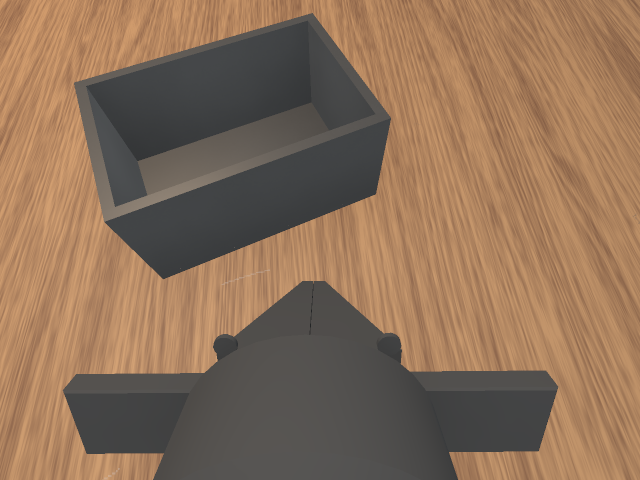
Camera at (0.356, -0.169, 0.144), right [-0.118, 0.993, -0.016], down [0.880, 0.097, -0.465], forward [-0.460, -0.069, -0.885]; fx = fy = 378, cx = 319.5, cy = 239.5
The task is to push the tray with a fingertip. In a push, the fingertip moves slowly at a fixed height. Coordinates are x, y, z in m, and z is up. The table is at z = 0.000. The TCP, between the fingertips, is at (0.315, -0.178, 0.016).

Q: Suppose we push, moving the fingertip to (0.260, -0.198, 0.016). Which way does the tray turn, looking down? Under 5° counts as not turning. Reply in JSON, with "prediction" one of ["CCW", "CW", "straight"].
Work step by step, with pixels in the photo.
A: The push goes from (314, 302) to (284, 174).
In the photo, it goes mostly up.
The center of mass is at (241, 151). Projected to the push's height, it's at (242, 155).
The push's line passes right of the center of mass.
Pushing up, right of the center of mass, turns it counterclockwise.
Answer: {"prediction": "CCW"}
